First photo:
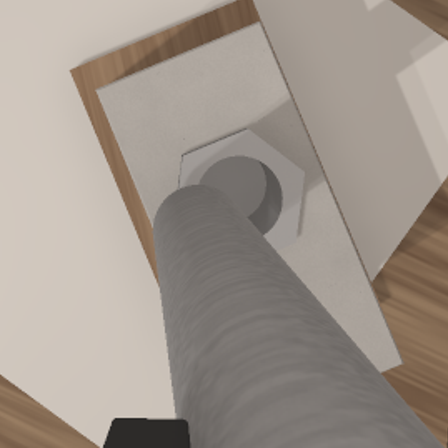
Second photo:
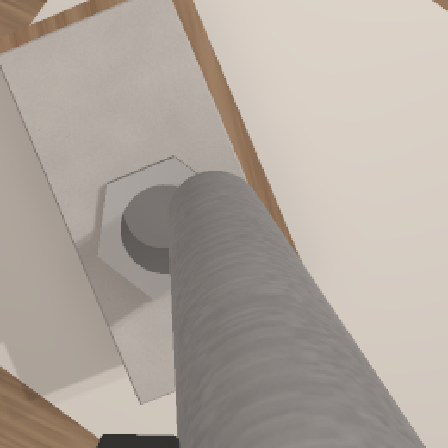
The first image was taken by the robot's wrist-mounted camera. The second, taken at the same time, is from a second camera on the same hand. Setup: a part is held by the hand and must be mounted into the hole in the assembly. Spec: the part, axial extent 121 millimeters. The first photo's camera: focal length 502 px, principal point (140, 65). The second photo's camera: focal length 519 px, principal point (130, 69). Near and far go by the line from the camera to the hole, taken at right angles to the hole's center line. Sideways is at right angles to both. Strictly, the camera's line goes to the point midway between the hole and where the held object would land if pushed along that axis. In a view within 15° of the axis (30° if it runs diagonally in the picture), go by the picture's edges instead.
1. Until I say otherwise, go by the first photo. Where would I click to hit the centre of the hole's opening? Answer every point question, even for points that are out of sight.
(239, 199)
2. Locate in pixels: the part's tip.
(198, 230)
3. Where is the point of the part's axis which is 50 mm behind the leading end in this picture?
(227, 296)
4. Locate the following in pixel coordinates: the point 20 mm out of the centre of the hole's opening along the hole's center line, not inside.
(251, 216)
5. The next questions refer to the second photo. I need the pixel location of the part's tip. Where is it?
(215, 217)
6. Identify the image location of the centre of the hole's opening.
(164, 229)
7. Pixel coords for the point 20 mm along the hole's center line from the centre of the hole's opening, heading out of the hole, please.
(167, 251)
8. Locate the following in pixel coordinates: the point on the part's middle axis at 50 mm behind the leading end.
(240, 293)
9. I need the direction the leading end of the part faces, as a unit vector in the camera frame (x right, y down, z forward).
[0.06, -0.04, 1.00]
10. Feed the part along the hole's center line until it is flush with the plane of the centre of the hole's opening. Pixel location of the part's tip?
(210, 207)
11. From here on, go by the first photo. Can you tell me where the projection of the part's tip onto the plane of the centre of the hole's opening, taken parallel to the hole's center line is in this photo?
(195, 220)
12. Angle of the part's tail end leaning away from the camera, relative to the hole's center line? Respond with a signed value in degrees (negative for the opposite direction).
-0.8
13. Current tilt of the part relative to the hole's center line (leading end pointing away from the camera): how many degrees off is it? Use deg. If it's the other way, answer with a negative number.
0.8
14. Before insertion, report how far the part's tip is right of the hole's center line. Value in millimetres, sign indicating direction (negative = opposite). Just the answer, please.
-16.8
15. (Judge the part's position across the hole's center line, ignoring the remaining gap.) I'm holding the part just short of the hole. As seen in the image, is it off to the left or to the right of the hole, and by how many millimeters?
To the left, 16.8 mm
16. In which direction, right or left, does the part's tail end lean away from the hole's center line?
Right
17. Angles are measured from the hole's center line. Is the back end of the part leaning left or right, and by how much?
Right, 1.9°
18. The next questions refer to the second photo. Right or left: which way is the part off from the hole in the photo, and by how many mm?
Right, 16.4 mm
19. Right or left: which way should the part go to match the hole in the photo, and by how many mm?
Left, 16.4 mm
